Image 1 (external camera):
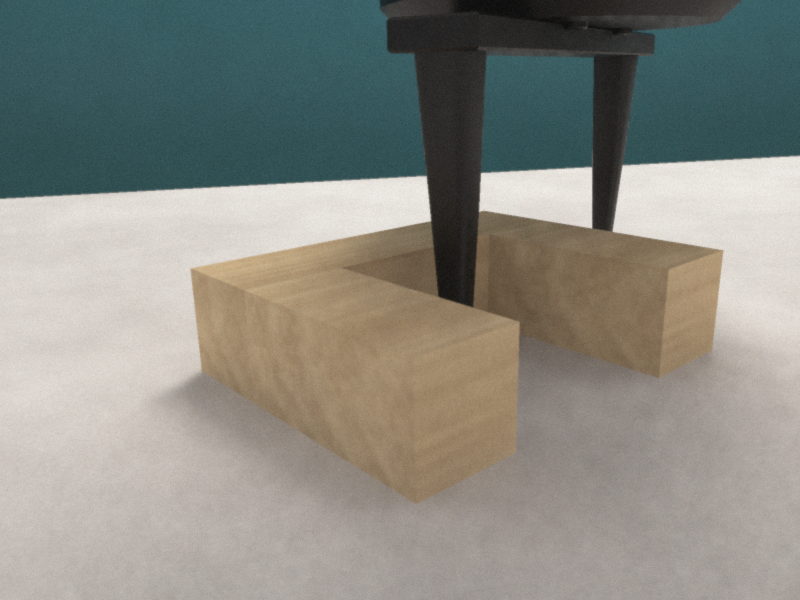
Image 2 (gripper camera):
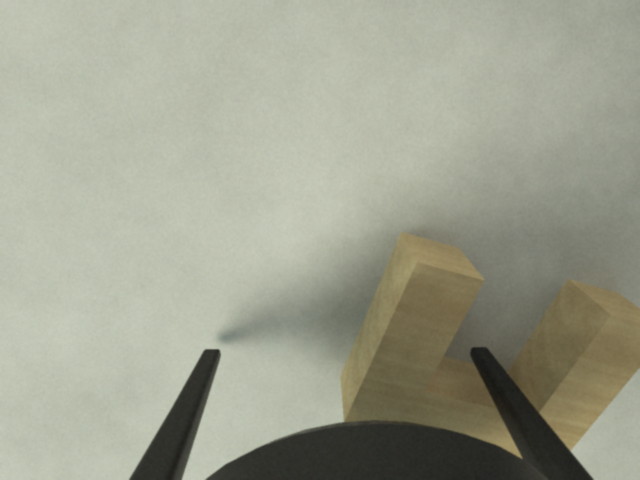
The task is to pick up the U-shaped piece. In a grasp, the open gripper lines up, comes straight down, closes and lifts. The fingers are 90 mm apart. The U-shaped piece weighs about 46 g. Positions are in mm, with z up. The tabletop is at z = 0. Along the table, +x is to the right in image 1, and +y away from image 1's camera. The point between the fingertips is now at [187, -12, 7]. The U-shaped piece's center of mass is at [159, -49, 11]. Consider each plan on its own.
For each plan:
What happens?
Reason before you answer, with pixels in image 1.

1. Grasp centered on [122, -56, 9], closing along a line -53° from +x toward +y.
Open fingertips: [176, 281] and [392, 404]
Their height above the table: 9 mm
Way in: a finger hits the U-shaped piece at [400, 338].
Answer: A finger hits the U-shaped piece on the way in.

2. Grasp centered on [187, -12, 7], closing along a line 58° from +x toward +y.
Open fingertips: [463, 323] and [599, 239]
Their height above the table: 7 mm
Way in: clear.
The fingers overlap it by 15 mm from their tips.
Width at the pads: 22 mm
Once gripped, the pads press on it about 15° from head-on.
Weight: about 46 g
Center of mass: [442, 305], 34 mm horizontally from the middle of where it's gripped
The pads can hold that.
Answer: It's held firmly, and lifts cleanly.

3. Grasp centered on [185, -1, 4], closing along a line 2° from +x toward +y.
Open fingertips: [361, 277] and [690, 267]
Their height above the table: 4 mm
Way in: clear.
The fingers overlap it by 17 mm from their tips.
They meet a corner or a slope.
That's too steep for friction to hold.
Answer: It slips out of the fingers as they lift.

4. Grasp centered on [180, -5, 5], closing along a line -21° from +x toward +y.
Open fingertips: [358, 262] and [694, 286]
Their height above the table: 5 mm
Way in: clear.
The fingers overlap it by 16 mm from their tips.
They meet a corner or a slope.
That's too steep for friction to hold.
Answer: It slips out as the fingers close.

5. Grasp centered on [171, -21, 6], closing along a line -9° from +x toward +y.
Open fingertips: [309, 282] and [677, 290]
Their height above the table: 6 mm
Way in: clear.
The fingers overlap it by 15 mm from their tips.
They meet a corner or a slope.
That's too steep for friction to hold.
Answer: It slips out of the fingers as they lift.
